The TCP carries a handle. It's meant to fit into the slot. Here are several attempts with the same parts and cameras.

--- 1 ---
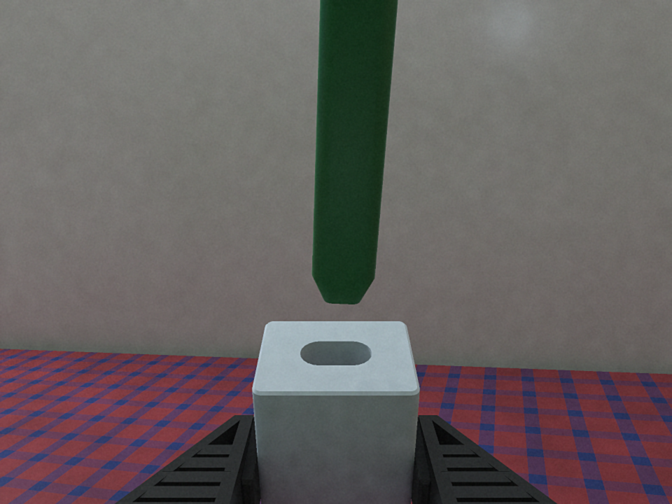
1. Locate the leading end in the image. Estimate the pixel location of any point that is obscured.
(342,299)

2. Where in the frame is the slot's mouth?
(336,352)

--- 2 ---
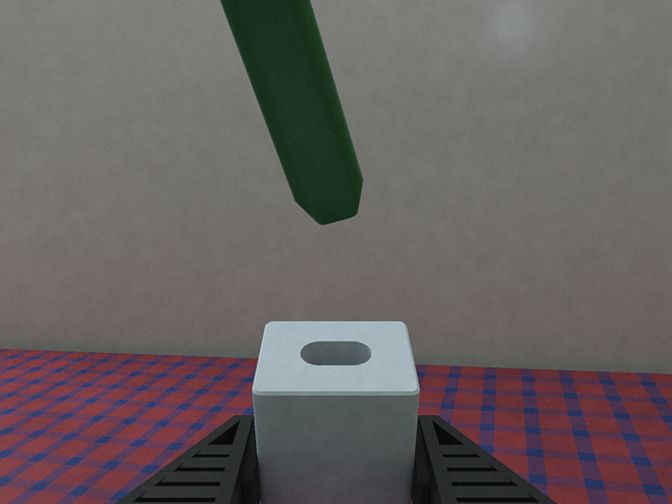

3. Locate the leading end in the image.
(337,216)

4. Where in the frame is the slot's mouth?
(336,352)

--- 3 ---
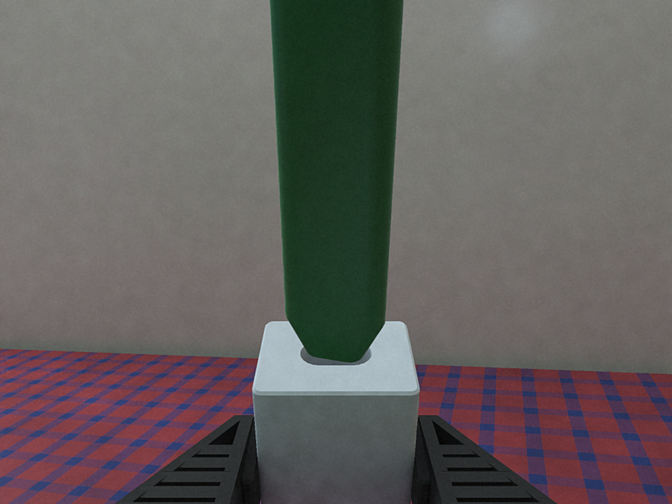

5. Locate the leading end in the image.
(334,350)

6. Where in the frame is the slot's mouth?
(336,352)

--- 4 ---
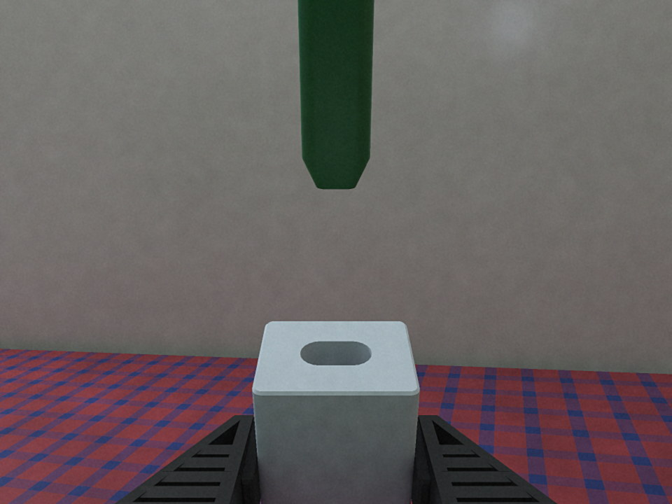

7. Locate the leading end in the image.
(336,186)

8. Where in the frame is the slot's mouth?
(336,352)

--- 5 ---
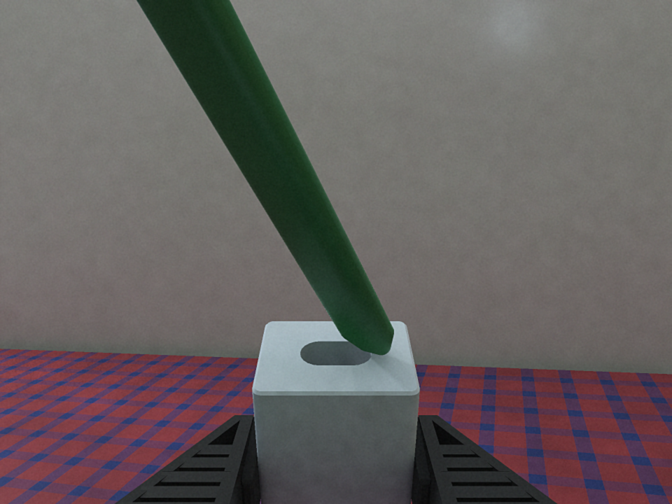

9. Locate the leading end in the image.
(374,346)

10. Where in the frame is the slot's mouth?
(336,352)

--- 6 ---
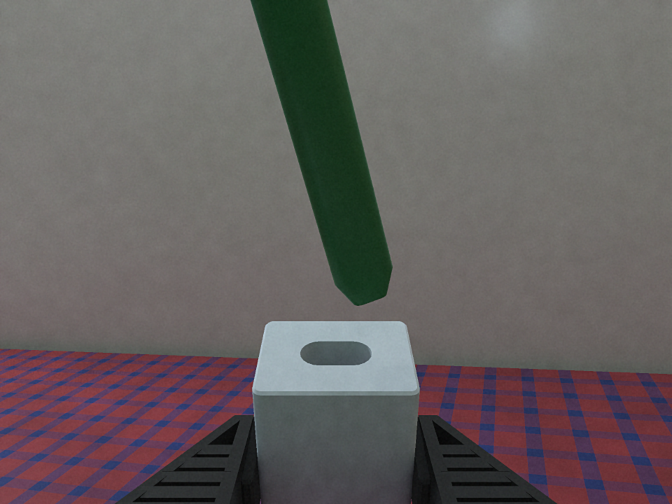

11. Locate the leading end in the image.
(369,297)

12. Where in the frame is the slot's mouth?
(336,352)

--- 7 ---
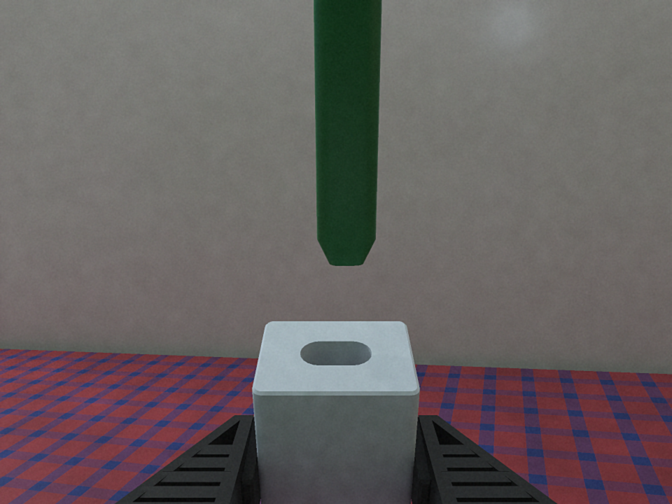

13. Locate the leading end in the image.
(346,262)

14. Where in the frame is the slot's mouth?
(336,352)

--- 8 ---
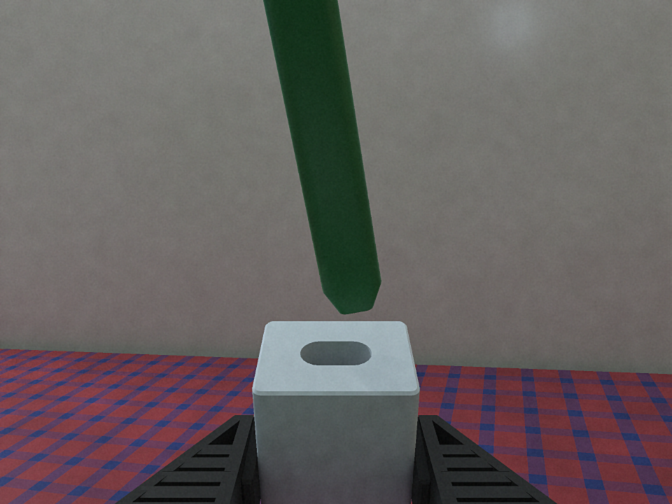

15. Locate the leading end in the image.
(356,308)

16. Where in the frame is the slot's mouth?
(336,352)
